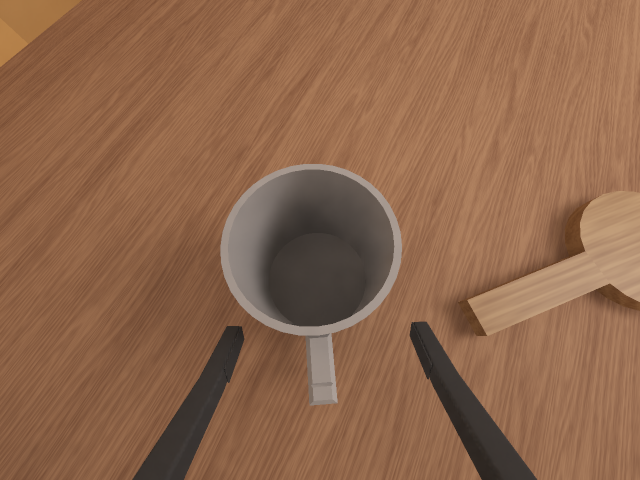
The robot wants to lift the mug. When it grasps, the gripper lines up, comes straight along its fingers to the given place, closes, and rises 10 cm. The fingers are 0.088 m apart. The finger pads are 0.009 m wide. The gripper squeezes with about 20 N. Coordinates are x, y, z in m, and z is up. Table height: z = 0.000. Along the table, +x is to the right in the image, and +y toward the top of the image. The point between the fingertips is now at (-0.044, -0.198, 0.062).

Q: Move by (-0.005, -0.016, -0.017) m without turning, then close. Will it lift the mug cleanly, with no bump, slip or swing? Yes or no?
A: Yes

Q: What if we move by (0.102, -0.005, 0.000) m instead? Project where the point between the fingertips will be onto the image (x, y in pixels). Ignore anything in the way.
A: (525, 341)

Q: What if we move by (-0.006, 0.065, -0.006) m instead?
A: (316, 222)

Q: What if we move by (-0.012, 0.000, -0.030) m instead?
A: (308, 330)

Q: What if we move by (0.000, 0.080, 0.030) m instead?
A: (325, 167)

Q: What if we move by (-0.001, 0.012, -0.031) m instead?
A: (325, 310)

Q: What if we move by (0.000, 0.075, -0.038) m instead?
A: (325, 227)

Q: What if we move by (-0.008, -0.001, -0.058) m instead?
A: (315, 332)
